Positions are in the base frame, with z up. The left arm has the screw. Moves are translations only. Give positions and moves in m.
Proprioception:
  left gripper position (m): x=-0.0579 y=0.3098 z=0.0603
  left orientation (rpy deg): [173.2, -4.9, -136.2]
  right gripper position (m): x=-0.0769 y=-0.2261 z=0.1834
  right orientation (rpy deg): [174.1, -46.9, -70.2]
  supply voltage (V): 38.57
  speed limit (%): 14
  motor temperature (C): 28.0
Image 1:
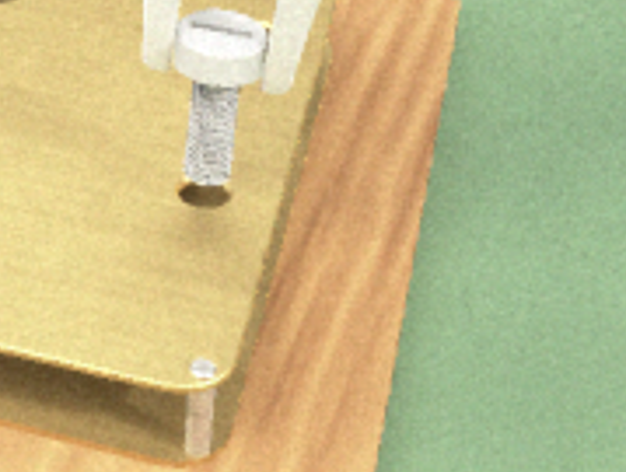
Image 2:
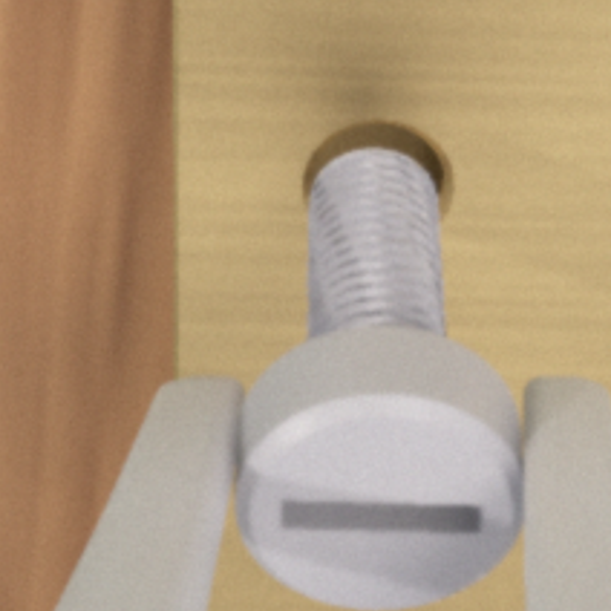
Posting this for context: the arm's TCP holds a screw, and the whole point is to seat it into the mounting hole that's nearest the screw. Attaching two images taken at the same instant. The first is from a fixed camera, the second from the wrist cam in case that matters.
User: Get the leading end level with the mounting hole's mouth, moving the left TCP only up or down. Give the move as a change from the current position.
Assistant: x=0.0000 y=0.0000 z=-0.0071

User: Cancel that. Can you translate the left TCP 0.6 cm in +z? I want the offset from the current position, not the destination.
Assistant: x=0.0000 y=0.0000 z=0.0060

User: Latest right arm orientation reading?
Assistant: [174.1, -46.9, -70.2]
